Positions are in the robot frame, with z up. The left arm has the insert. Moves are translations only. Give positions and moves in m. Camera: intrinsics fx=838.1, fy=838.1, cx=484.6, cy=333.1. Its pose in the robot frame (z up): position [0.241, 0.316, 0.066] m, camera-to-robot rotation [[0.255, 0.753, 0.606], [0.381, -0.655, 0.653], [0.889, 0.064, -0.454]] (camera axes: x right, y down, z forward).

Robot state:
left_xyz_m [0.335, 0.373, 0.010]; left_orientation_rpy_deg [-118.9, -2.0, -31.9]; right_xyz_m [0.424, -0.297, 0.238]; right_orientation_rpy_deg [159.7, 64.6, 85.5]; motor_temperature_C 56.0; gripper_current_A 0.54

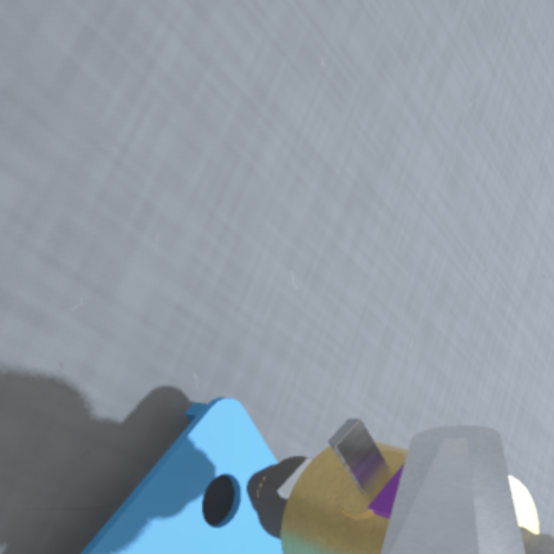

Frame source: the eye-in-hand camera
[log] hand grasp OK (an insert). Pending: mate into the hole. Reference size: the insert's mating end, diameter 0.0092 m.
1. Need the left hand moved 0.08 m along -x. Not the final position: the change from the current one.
[-0.080, 0.000, 0.000]

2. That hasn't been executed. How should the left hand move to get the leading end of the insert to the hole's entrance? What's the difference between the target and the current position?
[0.002, -0.003, -0.008]
